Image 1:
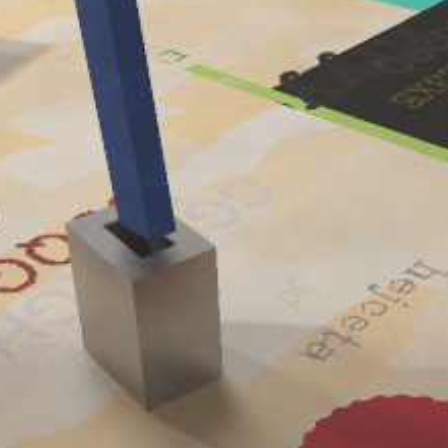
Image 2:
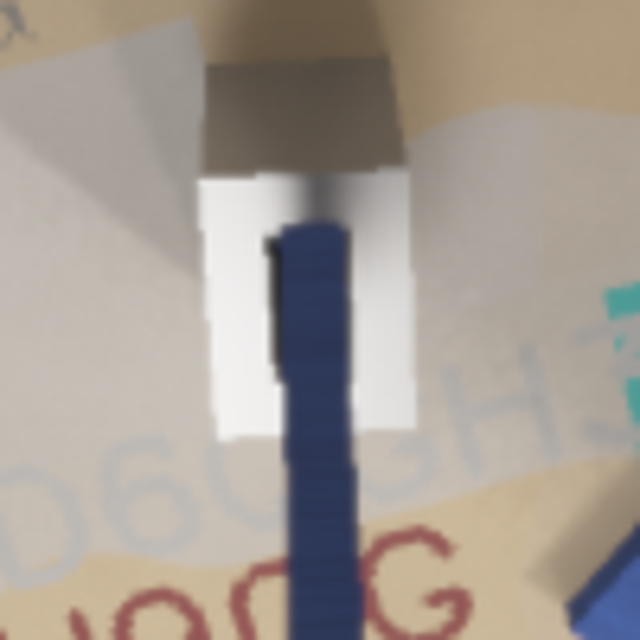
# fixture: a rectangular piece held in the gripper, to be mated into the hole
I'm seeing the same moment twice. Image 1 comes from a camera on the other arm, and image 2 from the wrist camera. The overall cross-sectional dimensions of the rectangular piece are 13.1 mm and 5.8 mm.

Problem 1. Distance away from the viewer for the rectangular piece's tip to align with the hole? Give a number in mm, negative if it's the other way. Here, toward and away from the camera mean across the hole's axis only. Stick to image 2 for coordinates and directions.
+4

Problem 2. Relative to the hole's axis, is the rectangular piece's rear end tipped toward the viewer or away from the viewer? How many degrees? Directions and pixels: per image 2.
Away, 10°

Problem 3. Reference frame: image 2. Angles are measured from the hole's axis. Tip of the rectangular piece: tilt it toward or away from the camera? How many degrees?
Away, 10°

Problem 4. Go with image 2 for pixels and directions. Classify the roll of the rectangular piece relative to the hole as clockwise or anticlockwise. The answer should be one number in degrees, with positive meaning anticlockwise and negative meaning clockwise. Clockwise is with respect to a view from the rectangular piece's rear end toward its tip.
-2
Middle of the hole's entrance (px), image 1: (138, 234)
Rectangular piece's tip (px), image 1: (147, 226)
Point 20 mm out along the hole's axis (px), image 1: (129, 144)
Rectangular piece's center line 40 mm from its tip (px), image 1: (108, 20)
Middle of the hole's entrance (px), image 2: (310, 307)
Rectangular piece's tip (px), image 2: (311, 282)
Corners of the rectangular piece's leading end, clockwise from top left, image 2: (279, 222), (343, 221), (342, 340), (281, 341)
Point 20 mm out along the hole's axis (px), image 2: (314, 401)
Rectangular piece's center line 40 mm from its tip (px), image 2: (321, 566)
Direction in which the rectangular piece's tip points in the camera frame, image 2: [0.00, -0.61, 0.79]
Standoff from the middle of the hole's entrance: 4 mm
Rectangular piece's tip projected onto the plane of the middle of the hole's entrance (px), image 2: (310, 265)
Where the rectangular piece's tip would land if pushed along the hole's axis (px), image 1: (148, 244)
